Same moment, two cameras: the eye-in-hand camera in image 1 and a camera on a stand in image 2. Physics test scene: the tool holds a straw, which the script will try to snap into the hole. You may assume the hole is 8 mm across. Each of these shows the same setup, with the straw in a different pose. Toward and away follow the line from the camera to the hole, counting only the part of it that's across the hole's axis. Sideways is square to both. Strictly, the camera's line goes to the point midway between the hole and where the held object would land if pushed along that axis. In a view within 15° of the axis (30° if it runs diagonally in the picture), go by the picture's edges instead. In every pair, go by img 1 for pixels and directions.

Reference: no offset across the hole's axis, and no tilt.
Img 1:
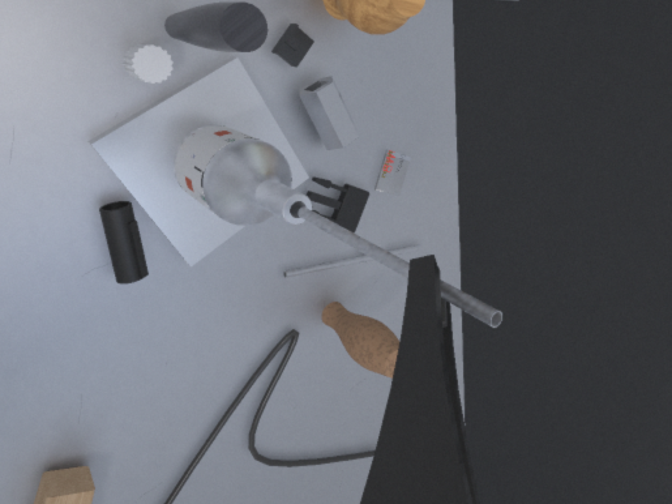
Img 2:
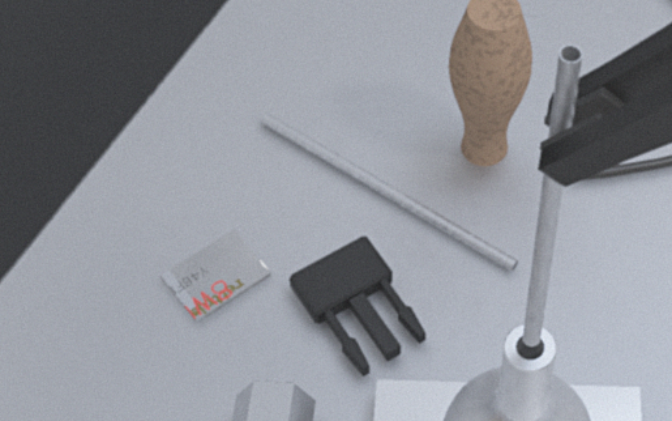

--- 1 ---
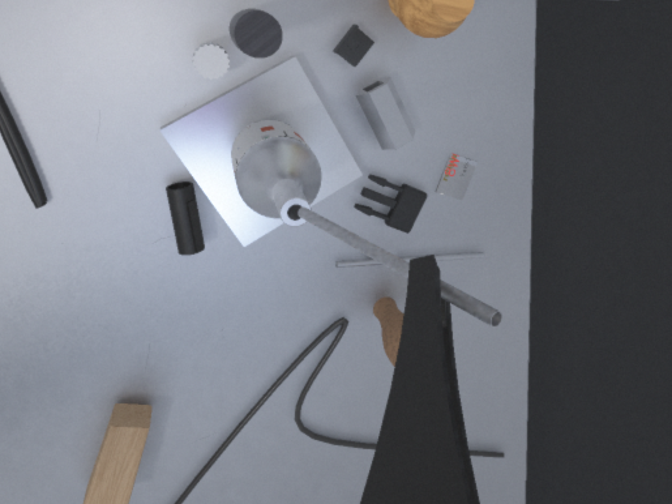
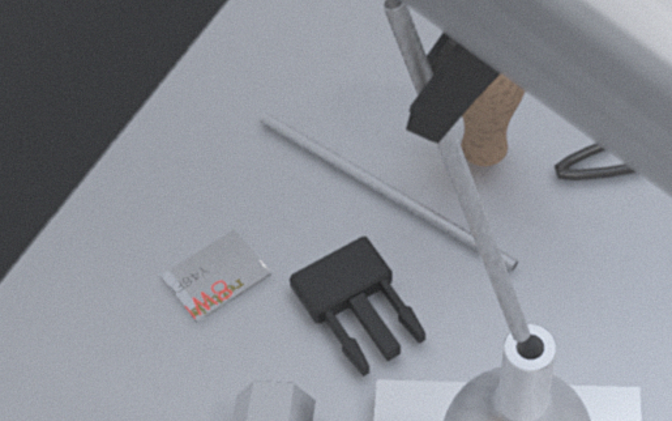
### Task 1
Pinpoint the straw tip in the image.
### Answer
[303, 212]
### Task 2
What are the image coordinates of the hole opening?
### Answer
[295, 212]
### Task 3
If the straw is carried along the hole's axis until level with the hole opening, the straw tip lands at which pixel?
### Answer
[298, 203]
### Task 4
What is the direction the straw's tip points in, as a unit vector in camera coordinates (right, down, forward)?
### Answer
[-0.63, -0.19, 0.75]
